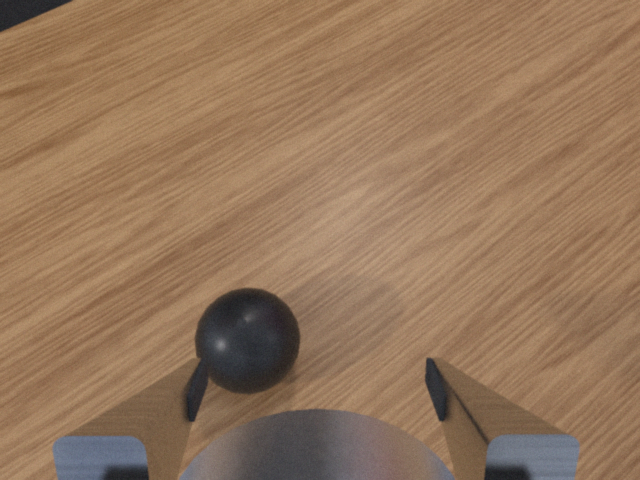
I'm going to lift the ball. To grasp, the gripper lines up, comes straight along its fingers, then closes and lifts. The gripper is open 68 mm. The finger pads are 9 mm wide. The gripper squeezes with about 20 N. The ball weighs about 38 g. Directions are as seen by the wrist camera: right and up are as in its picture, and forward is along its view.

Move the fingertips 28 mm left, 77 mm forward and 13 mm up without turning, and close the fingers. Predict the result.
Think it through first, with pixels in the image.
Open fingertips: [182, 300] and [330, 300]
Their height above the table: 42 mm
Way in: clear.
The fingers overlap it by 16 mm from their tips.
They meet a corner or a slope.
That's too steep for friction to hold.
Answer: It slips out of the fingers as they lift.

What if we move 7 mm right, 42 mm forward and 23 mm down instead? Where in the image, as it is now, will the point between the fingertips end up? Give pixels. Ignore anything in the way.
[335, 401]

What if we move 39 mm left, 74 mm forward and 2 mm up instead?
[232, 325]

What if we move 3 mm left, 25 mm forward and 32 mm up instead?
[309, 263]

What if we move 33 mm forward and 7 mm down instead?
[317, 367]
